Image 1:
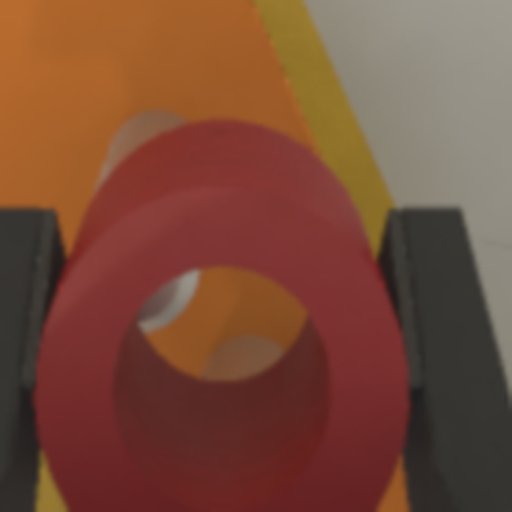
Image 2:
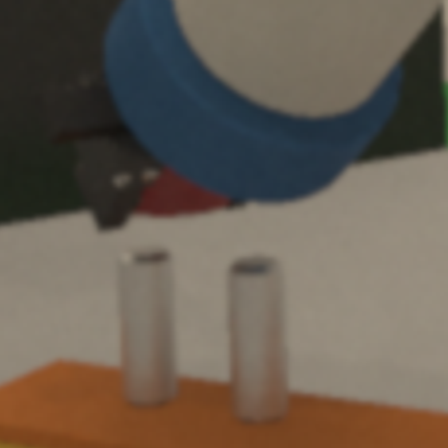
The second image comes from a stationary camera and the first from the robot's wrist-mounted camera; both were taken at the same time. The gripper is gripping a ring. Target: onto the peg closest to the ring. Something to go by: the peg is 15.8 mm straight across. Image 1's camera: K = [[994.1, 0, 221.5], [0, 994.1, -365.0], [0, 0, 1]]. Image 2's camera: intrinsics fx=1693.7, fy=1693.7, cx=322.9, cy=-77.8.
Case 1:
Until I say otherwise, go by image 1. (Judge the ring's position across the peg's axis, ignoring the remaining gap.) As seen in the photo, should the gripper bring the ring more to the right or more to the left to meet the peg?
It should bring it more to the left.
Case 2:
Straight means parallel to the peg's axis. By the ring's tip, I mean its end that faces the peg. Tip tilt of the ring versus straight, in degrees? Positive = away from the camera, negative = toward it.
-2°
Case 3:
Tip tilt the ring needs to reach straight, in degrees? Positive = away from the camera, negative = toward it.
+2°
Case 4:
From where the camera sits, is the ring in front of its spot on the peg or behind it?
in front
